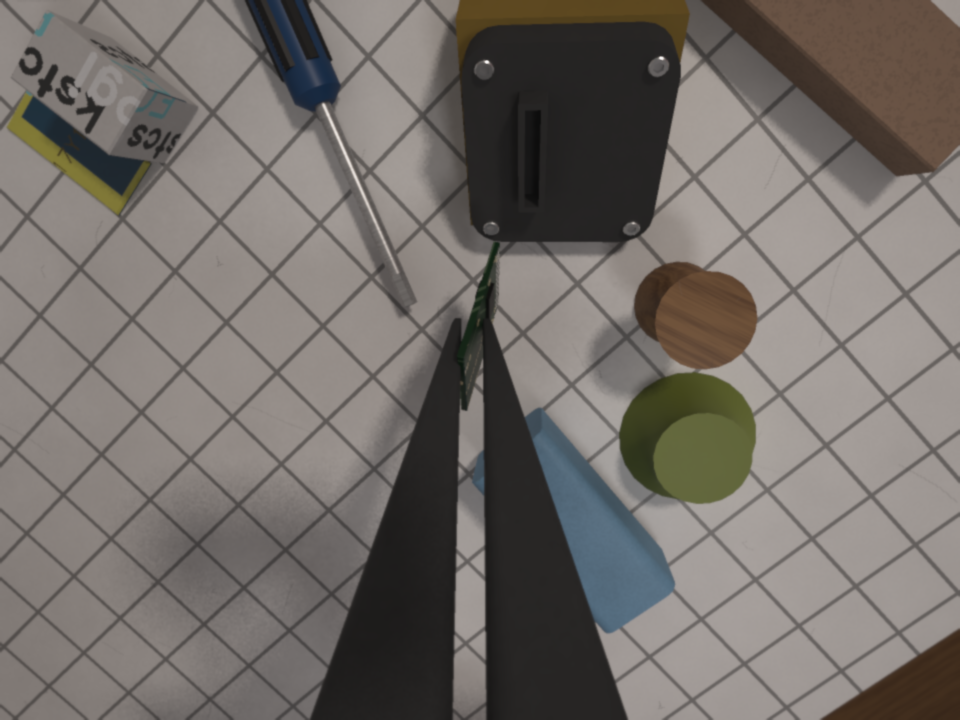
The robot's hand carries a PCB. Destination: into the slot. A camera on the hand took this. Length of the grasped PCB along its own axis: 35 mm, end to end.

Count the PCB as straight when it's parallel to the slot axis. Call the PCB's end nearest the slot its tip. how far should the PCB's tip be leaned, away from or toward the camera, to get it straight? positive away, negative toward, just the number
+8°
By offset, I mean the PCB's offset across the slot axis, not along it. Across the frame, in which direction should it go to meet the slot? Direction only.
right
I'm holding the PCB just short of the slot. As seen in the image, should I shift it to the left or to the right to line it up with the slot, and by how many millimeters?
To the right, 8 mm
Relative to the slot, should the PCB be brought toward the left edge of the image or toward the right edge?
It should be brought toward the right edge.
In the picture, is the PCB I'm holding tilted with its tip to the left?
No
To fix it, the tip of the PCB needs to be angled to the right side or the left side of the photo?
It needs to be angled to the left side.
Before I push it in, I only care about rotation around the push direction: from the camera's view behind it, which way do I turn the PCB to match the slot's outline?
Counterclockwise
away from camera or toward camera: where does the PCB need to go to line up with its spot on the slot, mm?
toward camera, 25 mm
